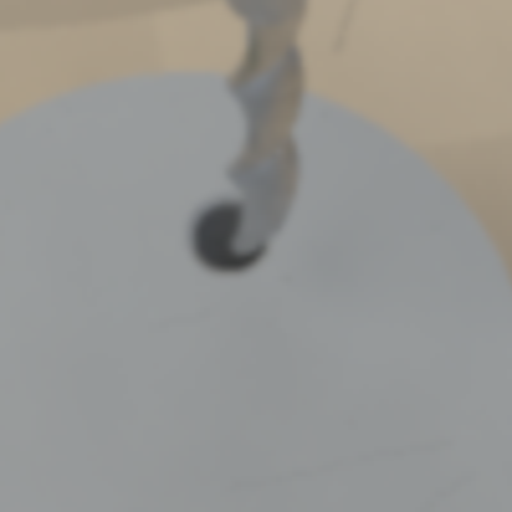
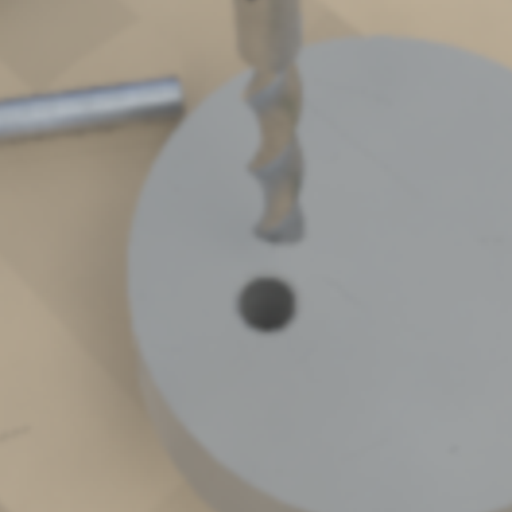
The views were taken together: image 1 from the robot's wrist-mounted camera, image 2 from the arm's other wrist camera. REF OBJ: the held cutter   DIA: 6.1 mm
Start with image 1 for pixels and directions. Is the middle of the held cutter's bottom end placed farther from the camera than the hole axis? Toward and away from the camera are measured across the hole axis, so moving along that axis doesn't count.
no
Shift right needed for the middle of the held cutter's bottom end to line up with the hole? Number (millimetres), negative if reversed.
-2.6
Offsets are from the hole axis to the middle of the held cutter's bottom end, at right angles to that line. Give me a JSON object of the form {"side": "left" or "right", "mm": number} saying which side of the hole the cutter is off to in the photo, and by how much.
{"side": "right", "mm": 2.6}
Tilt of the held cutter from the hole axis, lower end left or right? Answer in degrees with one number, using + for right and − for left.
-2
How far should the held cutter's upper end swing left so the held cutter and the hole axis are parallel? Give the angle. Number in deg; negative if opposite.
2
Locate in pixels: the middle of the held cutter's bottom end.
[260, 228]
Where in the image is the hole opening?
[230, 234]
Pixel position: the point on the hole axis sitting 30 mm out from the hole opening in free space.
[219, 90]
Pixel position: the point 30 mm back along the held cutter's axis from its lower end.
[264, 63]
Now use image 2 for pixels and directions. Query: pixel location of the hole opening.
[266, 301]
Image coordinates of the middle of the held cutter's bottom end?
[278, 233]
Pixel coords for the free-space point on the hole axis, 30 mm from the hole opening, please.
[272, 185]
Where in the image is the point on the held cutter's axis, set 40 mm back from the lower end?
[269, 50]
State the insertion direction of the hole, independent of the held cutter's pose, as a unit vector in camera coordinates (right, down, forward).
[-0.02, 0.54, 0.84]
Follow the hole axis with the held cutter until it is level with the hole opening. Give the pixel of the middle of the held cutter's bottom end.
[276, 267]
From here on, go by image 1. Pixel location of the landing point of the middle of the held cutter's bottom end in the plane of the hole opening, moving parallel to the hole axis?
[261, 269]
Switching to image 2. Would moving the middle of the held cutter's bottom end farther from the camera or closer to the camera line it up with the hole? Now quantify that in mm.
closer, 4.3 mm
